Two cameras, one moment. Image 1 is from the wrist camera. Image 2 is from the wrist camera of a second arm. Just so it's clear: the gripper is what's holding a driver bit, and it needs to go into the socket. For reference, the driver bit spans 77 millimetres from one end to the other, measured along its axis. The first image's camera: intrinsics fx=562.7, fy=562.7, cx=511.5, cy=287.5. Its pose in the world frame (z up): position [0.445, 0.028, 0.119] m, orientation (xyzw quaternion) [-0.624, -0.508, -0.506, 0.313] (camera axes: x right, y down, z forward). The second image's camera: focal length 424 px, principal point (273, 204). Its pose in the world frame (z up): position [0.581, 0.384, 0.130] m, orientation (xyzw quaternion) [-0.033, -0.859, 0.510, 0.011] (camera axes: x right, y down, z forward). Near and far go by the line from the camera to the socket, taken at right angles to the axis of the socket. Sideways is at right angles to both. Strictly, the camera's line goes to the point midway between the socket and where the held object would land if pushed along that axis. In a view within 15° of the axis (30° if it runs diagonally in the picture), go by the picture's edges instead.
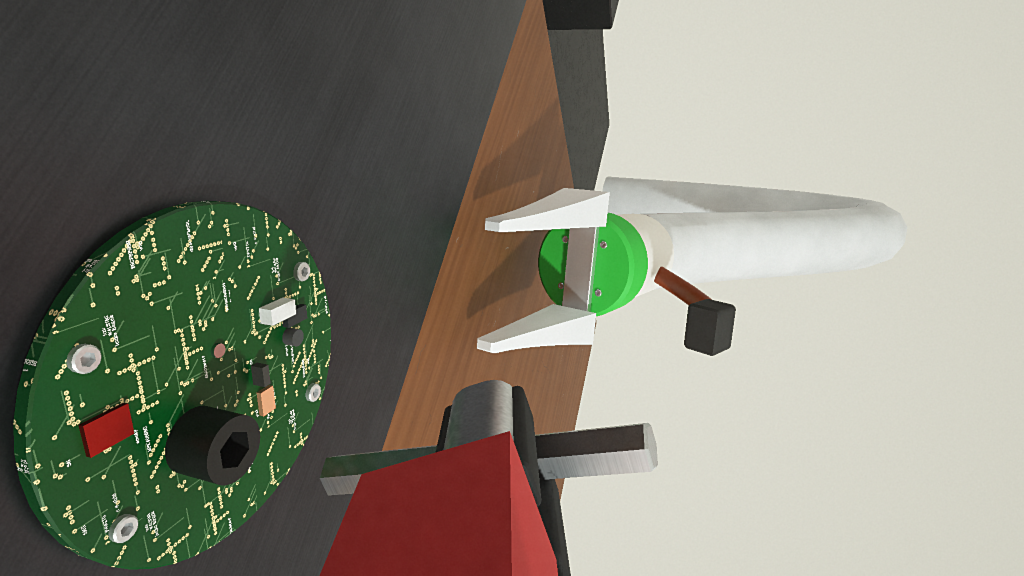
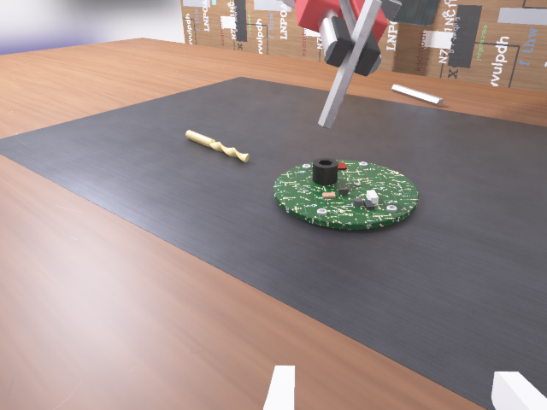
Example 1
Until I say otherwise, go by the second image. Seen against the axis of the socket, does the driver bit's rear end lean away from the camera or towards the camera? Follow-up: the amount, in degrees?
3 deg away
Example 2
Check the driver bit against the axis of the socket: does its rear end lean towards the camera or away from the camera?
away
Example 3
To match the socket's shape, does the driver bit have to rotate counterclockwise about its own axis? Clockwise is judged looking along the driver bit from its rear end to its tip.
no
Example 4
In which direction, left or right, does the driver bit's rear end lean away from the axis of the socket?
right
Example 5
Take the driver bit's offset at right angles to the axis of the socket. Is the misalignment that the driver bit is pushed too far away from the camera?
No
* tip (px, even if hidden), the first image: (332, 475)
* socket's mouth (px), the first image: (235, 449)
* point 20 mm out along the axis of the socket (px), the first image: (302, 467)
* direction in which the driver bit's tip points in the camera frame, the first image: [-0.91, 0.20, 0.37]
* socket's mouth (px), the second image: (325, 162)
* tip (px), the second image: (324, 126)
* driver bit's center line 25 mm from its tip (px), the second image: (339, 88)
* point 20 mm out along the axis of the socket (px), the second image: (326, 134)
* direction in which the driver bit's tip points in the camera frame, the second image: [-0.31, 0.84, 0.44]
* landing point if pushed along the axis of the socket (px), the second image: (322, 164)
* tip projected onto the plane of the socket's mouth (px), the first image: (243, 452)
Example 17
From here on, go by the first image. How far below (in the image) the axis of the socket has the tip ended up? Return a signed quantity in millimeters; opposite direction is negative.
0.0
